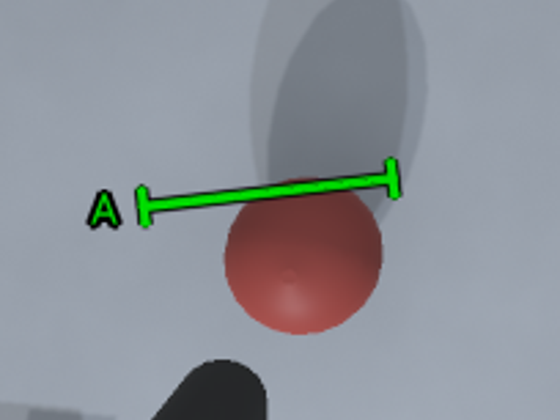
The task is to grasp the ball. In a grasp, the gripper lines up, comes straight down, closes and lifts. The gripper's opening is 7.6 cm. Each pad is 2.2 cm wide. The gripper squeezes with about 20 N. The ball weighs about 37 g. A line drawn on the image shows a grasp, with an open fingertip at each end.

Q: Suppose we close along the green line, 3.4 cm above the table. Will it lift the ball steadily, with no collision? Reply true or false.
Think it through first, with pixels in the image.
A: Open fingertips: (143, 206) and (392, 178)
Way in: clear.
The fingers overlap it by 1.1 cm from their tips.
They meet a corner or a slope.
That's too steep for friction to hold.
Answer: false
